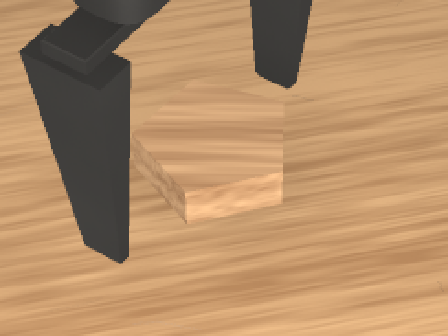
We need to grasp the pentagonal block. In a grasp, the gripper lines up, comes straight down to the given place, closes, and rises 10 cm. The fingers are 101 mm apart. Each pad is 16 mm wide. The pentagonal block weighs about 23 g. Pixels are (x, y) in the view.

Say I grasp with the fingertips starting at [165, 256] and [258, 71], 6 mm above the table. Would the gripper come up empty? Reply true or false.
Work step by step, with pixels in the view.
Way in: clear.
The fingers overlap it by 11 mm from their tips.
Width at the pads: 55 mm
Once gripped, the pads press on it head-on.
Weight: about 23 g
Center of mass: [215, 151], 2 mm horizontally from the middle of where it's gripped
The pads can hold that.
Answer: false
